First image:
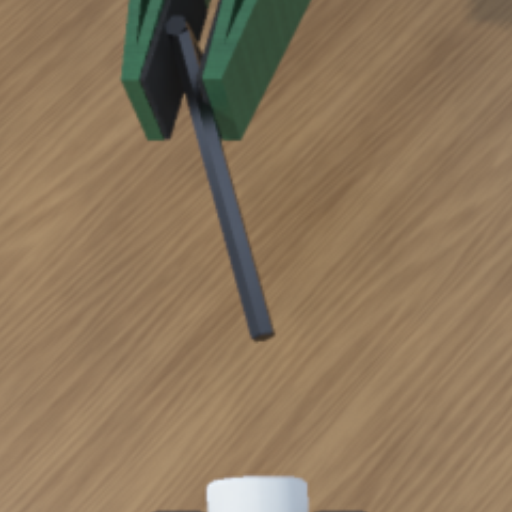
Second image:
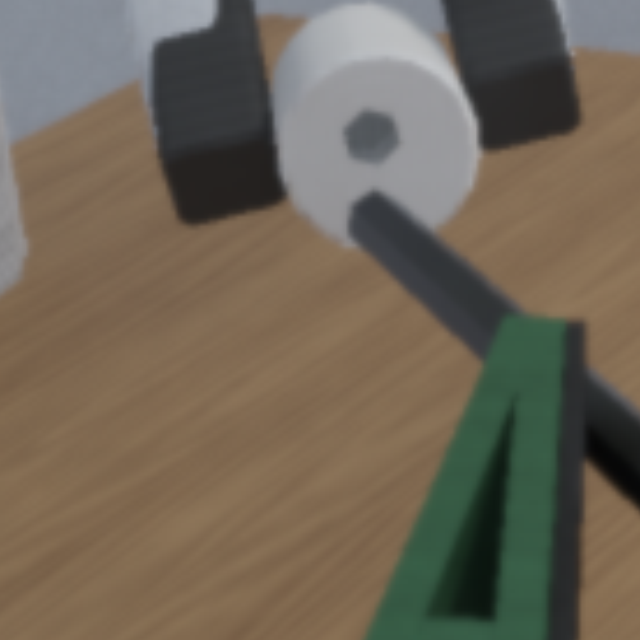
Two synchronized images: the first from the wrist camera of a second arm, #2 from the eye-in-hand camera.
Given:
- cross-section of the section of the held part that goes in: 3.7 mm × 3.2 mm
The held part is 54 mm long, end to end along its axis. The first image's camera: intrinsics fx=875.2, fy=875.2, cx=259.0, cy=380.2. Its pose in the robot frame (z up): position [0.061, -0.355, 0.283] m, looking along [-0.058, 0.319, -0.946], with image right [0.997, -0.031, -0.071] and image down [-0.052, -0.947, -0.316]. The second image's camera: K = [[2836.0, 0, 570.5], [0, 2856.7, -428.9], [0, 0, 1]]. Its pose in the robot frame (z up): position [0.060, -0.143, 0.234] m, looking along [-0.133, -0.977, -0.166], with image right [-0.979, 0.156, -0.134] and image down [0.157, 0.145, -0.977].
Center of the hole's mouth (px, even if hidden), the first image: (259, 481)
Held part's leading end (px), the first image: (263, 337)
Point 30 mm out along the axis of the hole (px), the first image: (251, 273)
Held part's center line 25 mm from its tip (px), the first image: (221, 184)
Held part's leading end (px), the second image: (372, 217)
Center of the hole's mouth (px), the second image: (371, 137)
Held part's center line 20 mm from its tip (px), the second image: (479, 314)
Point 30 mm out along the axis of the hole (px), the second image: (409, 264)
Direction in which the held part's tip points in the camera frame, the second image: [-0.36, -0.05, 0.93]
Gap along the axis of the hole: 20 mm
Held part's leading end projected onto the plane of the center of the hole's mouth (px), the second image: (351, 136)
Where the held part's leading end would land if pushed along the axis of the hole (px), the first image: (269, 480)
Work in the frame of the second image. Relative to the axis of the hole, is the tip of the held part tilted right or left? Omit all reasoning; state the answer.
Left
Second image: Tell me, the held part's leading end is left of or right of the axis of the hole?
Left
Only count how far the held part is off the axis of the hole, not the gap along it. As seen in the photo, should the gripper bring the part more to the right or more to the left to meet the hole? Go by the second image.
It should bring it more to the right.
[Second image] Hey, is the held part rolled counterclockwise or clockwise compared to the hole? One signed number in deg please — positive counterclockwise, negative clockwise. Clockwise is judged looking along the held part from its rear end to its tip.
-15.7
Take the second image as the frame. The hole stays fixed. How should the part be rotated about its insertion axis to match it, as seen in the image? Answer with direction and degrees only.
counterclockwise 15.7 degrees
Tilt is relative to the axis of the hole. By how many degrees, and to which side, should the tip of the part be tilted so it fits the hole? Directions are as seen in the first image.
12.4° to the left
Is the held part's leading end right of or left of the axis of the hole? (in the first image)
Right
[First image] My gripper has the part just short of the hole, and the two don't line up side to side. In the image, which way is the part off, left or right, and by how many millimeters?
Right, 1 mm
